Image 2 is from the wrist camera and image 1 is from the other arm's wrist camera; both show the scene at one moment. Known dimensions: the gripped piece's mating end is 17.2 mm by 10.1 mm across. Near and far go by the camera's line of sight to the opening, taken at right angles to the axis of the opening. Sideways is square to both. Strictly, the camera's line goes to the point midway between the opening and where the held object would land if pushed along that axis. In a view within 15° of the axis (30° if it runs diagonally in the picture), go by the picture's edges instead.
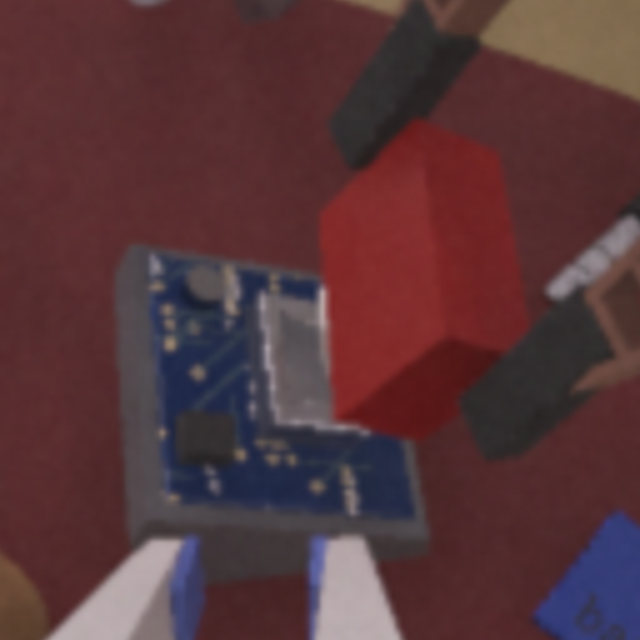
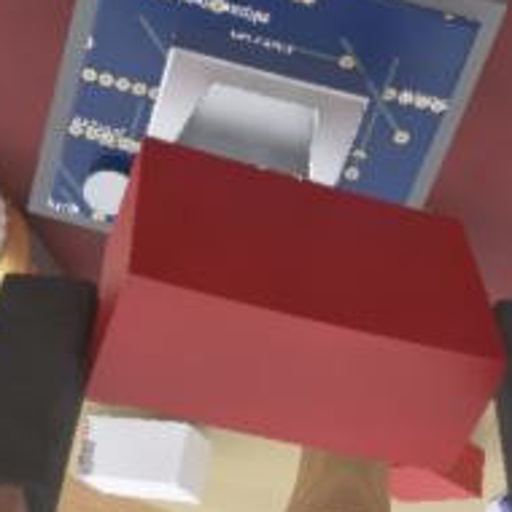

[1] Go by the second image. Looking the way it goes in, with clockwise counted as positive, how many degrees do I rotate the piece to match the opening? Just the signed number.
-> -3
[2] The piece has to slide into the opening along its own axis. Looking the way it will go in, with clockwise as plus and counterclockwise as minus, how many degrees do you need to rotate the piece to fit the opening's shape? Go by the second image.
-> -3°
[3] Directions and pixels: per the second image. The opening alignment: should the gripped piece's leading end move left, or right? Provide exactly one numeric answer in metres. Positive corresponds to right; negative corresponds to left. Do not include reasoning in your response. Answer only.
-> -0.0043
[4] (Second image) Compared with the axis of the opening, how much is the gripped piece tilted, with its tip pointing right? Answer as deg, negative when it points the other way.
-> -4
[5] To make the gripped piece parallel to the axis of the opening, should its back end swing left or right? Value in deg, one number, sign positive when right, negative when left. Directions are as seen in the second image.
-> -4
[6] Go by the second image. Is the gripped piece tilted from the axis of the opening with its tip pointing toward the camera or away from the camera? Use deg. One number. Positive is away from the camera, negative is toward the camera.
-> 5
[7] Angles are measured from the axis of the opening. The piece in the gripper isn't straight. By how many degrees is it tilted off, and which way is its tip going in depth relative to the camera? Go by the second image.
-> 5°, tip away from the camera
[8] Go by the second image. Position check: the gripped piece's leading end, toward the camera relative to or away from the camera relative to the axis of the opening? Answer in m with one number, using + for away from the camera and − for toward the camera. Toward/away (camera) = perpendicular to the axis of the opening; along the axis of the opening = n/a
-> 0.0024
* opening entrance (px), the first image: (316, 360)
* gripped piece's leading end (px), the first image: (346, 343)
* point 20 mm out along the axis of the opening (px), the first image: (368, 299)
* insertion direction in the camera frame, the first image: [-0.48, 0.40, 0.78]
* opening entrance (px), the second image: (251, 133)
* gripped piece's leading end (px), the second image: (281, 206)
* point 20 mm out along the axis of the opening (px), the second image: (244, 222)
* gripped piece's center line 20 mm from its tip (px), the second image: (290, 299)
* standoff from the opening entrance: 0.0131 m
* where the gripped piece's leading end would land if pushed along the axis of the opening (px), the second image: (283, 150)
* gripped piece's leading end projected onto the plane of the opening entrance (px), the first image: (312, 382)
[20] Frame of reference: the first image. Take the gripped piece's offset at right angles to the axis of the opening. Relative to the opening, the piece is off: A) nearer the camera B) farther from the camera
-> A
